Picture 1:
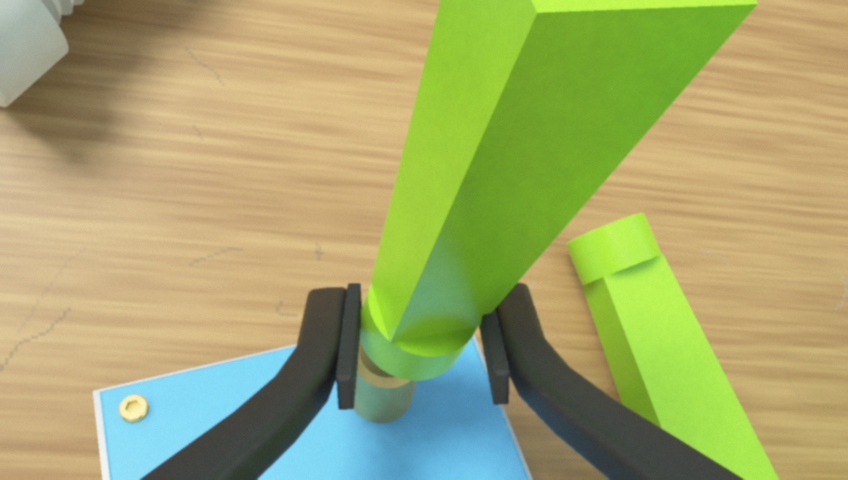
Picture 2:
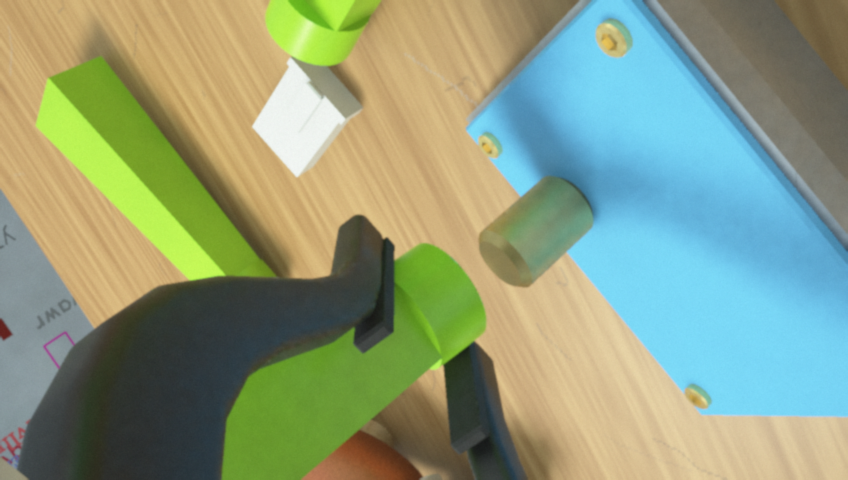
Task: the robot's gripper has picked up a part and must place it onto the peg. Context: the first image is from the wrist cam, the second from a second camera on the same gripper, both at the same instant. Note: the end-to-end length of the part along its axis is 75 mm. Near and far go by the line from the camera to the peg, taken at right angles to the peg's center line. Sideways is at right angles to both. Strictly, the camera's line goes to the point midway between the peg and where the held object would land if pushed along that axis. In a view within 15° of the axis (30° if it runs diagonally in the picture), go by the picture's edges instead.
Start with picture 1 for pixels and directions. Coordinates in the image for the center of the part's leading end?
(410, 330)
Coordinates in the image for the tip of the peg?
(387, 352)
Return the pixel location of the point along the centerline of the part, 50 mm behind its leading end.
(514, 132)
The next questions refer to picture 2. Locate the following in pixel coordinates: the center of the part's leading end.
(449, 289)
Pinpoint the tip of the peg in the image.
(499, 264)
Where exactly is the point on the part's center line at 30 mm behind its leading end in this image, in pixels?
(290, 402)
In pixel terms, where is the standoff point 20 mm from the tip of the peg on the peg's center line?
(409, 344)
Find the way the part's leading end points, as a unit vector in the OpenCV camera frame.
[0.76, -0.50, 0.41]
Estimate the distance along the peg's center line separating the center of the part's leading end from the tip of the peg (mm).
9.9 mm
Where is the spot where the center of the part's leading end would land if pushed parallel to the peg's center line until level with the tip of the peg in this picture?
(493, 250)
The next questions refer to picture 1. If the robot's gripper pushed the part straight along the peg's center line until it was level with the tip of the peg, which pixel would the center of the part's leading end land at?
(404, 358)
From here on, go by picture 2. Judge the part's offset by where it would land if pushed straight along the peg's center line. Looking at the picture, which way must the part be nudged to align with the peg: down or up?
Down
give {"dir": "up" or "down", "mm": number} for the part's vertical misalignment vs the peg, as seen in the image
{"dir": "up", "mm": 2.3}
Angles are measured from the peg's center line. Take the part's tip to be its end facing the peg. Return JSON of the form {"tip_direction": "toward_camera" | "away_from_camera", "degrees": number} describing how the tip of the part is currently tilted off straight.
{"tip_direction": "away_from_camera", "degrees": 5}
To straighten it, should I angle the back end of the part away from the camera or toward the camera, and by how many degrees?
Away from the camera, 5 degrees
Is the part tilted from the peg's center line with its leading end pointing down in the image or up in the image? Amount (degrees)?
Down, 6°
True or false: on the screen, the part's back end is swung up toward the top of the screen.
True
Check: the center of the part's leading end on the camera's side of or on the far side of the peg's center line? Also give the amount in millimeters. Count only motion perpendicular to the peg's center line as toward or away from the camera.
Camera's side, 2.1 mm
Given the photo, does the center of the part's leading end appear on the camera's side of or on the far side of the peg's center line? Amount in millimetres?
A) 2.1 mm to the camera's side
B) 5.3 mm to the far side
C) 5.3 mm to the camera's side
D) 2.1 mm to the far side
A
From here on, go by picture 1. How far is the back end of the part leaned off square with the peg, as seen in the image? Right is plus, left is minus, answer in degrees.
8°
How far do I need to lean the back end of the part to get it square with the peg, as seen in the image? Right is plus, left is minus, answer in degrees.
-8°
